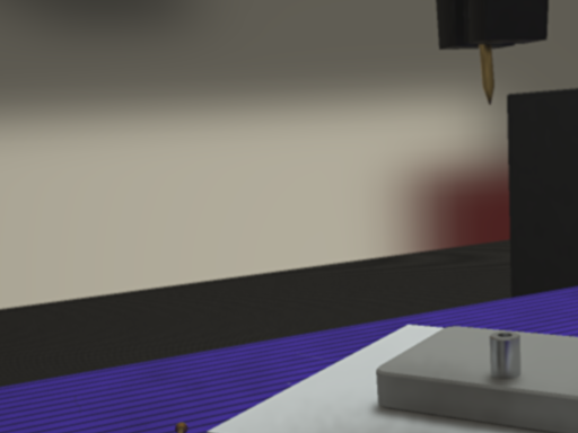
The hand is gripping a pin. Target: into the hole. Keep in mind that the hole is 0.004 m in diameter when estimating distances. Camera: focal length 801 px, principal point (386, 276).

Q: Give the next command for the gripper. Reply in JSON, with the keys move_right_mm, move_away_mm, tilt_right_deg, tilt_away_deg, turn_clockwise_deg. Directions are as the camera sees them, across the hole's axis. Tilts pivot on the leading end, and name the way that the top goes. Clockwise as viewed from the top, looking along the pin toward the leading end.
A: {"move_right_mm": 2.4, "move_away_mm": -0.4, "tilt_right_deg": 3, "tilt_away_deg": -7, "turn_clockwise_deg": 0}

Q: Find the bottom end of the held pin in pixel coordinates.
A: (490, 104)

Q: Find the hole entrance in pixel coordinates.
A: (504, 335)

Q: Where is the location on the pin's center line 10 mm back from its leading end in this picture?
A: (486, 65)

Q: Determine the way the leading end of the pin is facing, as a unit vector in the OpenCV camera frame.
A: [0.09, 0.99, 0.07]

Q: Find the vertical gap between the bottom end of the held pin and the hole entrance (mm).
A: 62 mm

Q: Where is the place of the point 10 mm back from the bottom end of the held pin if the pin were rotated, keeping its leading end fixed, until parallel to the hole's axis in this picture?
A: (489, 64)

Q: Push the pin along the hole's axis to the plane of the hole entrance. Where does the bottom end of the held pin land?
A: (496, 334)

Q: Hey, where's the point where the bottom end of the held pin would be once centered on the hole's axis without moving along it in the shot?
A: (499, 104)
